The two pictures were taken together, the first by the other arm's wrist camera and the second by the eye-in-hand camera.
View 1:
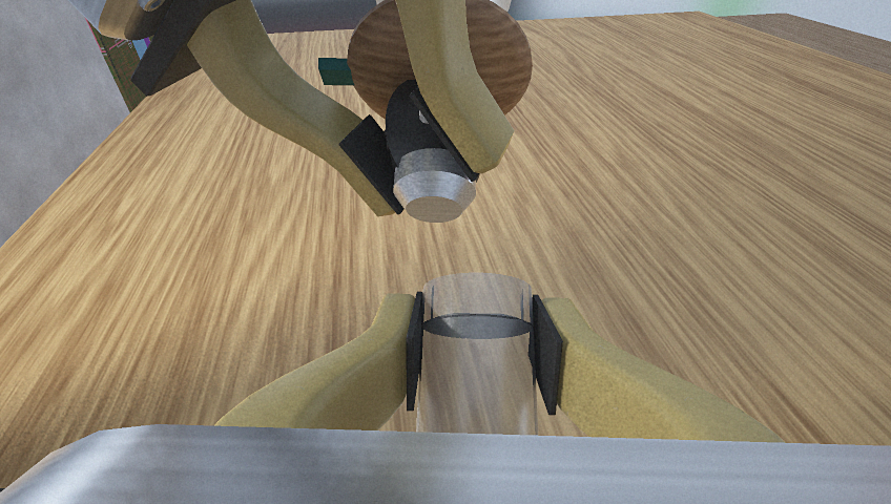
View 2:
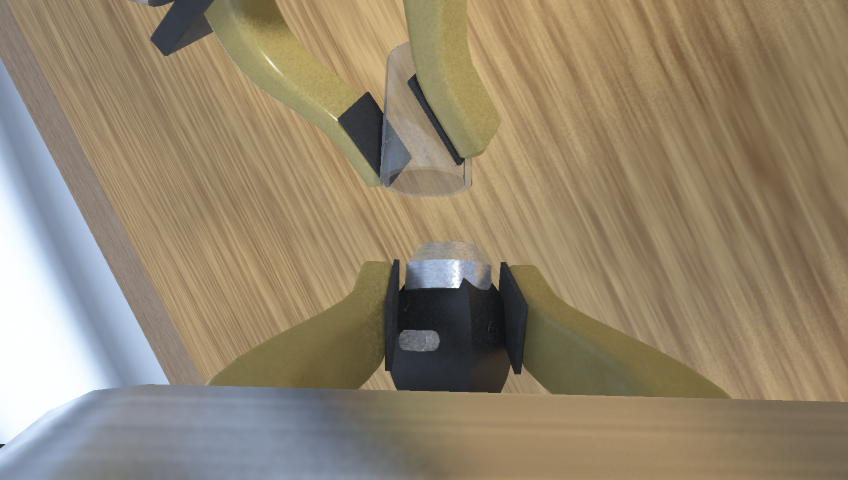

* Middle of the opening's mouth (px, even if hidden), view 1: (476, 290)
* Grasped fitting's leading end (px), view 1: (434, 210)
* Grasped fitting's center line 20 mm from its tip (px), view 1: (436, 142)
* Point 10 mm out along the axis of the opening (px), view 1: (476, 251)
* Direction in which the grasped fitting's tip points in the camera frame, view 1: [-0.03, 0.92, -0.38]
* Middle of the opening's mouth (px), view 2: (426, 183)
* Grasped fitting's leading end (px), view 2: (448, 247)
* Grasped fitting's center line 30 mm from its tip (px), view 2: (446, 375)
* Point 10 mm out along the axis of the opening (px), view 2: (425, 218)
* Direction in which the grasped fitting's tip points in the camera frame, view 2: [0.03, -0.98, 0.21]
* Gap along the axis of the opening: 19.5 mm
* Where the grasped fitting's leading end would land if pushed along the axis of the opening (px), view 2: (449, 171)
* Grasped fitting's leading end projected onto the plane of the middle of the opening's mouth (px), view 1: (430, 285)
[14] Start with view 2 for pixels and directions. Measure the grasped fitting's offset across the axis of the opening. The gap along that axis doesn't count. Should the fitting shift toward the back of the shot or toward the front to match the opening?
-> Toward the back
